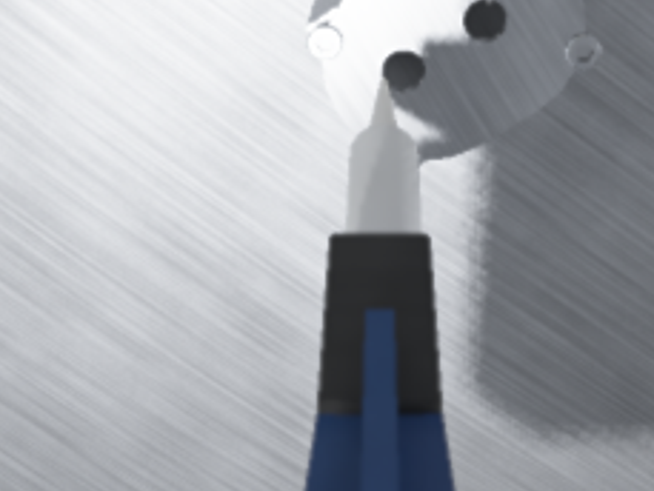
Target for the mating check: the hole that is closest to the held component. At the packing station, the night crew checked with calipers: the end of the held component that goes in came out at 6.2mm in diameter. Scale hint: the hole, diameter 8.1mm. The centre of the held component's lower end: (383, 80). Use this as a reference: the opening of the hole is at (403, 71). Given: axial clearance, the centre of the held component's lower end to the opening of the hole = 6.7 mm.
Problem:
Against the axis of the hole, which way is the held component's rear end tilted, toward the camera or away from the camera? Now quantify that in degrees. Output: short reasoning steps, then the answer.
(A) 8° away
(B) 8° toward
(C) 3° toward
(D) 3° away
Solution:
If it were straight, the held component would be seen about 16° from end-on
It's seen about 24° from end-on
Its rear end leans 24 - 16 = 8° away from the camera, so its tip points toward the camera
Answer: A
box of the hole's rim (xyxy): [381, 49, 425, 92]
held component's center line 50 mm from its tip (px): (384, 223)
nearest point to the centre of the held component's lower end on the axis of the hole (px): (403, 80)
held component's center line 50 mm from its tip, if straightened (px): (382, 178)
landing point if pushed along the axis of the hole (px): (383, 71)
